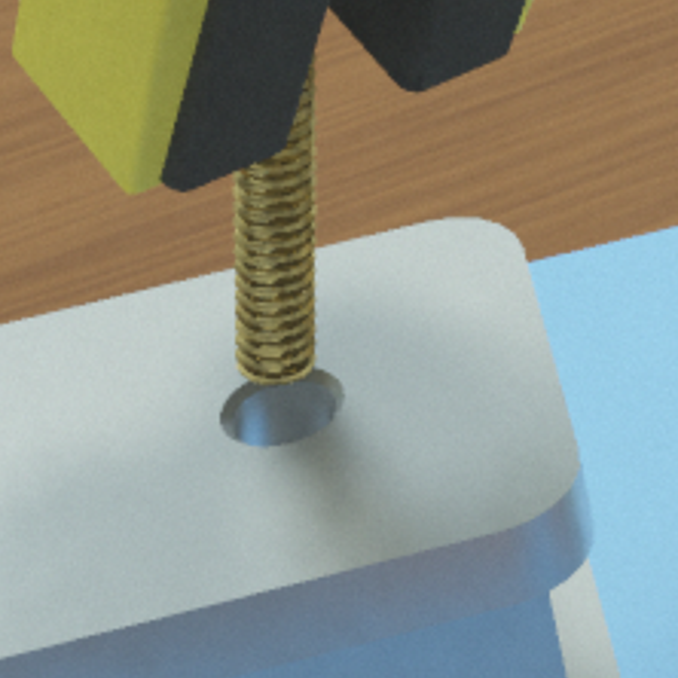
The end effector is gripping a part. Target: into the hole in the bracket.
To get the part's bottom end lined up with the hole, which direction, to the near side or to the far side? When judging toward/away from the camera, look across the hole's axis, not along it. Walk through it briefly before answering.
Bottom at (275, 364), hole at (282, 406)
Gap along the axis ≈ 0.6 mm
Pushed straight in, it lands at (277, 371)
Its miss has a component of 34.5 px to the far side
Scale that way ≈ 9.66 px/mm
Offset = 34.5 / 9.66 = 3.6 mm
Final answer: Near side

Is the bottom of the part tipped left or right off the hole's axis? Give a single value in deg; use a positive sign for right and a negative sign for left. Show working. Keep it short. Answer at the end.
Bottom at (275, 364)
10 mm back along its center line: (274, 226)
If it were straight, that would be at (243, 230)
The difference has a component of 32.0 px right
At about 16.89 px/mm, that's 32.0 / 16.89 = 1.9 mm
Its top leans asin(1.9 / 10) = 11° that way, so its bottom points left
Final answer: -11
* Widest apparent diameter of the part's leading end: 80 px
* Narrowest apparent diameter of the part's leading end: 46 px
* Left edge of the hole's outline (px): (230, 420)
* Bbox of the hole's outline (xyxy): [229, 372, 334, 440]
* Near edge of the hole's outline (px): (289, 436)
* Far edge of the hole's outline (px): (274, 376)
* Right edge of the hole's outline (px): (333, 391)
